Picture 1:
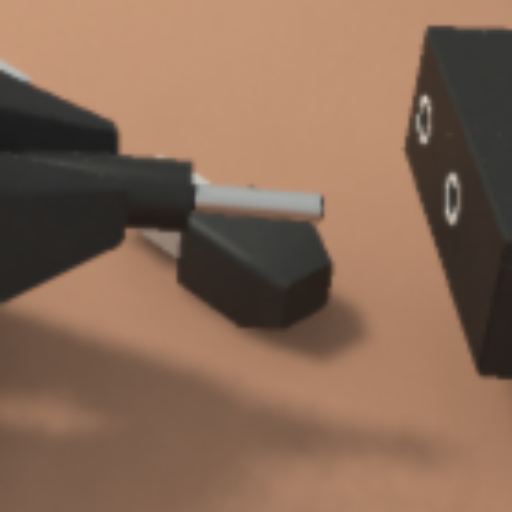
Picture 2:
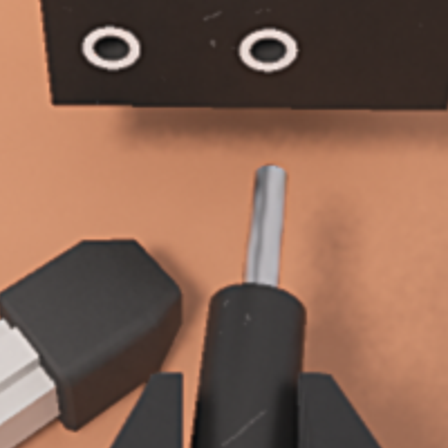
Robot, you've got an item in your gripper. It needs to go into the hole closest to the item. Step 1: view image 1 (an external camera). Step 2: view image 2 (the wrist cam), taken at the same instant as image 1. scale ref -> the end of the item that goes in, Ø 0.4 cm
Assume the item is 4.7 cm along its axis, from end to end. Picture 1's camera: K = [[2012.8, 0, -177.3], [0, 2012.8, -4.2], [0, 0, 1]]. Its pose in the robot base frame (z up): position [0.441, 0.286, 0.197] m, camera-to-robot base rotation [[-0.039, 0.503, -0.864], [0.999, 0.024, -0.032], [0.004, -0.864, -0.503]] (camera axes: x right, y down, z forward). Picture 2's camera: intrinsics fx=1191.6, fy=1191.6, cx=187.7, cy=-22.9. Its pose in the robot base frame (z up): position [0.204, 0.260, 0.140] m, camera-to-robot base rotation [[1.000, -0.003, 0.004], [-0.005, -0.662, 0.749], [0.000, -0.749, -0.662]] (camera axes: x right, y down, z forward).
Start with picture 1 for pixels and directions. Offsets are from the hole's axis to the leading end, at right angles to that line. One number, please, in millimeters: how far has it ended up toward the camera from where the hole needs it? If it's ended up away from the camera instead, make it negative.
-2 mm

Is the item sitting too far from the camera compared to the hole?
Yes

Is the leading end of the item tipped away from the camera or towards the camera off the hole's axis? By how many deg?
6 degrees towards

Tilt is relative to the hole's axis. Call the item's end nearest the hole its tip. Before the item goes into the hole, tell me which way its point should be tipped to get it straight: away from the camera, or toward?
Away

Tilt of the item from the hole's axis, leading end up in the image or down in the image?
down

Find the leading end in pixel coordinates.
(323, 208)

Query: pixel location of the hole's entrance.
(452, 198)

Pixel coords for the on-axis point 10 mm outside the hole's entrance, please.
(378, 195)

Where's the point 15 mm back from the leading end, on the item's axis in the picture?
(212, 199)

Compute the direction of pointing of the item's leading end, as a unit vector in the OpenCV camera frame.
[0.98, 0.07, -0.16]

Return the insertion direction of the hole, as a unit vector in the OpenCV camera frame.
[1.00, 0.04, -0.05]

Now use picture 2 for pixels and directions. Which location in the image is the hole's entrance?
(268, 50)

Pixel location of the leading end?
(271, 172)

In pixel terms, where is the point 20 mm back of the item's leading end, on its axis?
(255, 327)

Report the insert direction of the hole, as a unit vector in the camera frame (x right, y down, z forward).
[0.02, -0.66, 0.75]

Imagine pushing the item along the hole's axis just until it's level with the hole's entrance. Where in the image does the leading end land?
(266, 65)

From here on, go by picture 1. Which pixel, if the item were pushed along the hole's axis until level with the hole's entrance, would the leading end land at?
(449, 213)

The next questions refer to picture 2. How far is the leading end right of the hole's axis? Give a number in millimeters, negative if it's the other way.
0
